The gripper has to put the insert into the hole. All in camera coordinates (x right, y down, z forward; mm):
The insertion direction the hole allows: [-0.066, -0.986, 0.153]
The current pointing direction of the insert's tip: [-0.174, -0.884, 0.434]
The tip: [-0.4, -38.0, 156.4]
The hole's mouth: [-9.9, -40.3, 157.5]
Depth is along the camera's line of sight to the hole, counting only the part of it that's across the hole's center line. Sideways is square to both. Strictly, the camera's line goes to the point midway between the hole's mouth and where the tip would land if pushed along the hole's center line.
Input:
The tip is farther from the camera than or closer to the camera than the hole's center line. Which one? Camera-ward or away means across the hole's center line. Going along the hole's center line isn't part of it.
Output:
closer

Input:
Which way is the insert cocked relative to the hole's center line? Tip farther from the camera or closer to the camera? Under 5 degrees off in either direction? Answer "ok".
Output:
farther

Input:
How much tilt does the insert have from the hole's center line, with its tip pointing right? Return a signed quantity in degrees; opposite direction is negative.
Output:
-6

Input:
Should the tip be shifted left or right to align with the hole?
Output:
left
